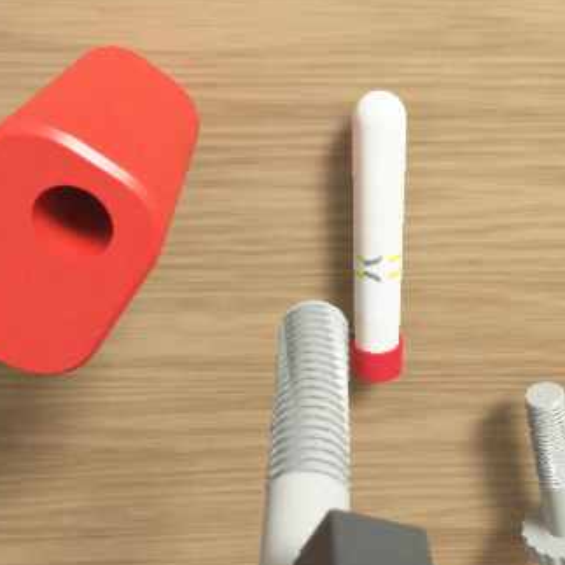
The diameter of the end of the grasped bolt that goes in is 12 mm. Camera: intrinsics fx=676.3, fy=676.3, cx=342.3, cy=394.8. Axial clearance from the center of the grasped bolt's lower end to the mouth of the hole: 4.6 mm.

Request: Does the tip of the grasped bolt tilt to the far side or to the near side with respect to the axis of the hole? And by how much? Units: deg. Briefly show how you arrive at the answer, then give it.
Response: Tip at [314, 325]
30 mm back along its center line: [308, 463]
If it were straight, that would be at [324, 436]
The difference has a component of 32.7 px to the far side
At about 5.57 px/mm, that's 32.7 / 5.57 = 5.9 mm
Its rear end leans asin(5.9 / 30) = 11° that way, so its tip points to the near side
Answer: Near side, 11°

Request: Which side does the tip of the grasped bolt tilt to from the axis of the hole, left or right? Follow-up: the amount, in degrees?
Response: Right, 1°

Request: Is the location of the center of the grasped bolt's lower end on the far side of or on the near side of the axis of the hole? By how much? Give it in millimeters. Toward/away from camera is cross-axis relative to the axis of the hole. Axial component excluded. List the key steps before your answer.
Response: Tip at [314, 325], hole at [72, 223]
Gap along the axis ≈ 4.6 mm
Pushed straight in, it lands at [313, 312]
Its miss has a component of 30.9 px to the far side
Scale that way ≈ 5.3 px/mm
Offset = 30.9 / 5.3 = 5.8 mm
Answer: Far side, 5.8 mm

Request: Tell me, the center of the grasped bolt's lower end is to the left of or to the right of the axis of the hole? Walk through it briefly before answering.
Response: Tip at [314, 325], hole at [72, 223]
Gap along the axis ≈ 4.6 mm
Pushed straight in, it lands at [313, 312]
Its miss has a component of 252.8 px right
Scale that way ≈ 6.06 px/mm
Offset = 252.8 / 6.06 = 41.7 mm
Answer: Right
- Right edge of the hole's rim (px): [113, 233]
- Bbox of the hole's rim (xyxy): [31, 184, 113, 259]
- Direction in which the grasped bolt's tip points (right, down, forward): [0.00, -0.73, 0.68]
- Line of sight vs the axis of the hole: 27°
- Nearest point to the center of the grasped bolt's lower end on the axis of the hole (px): [65, 235]
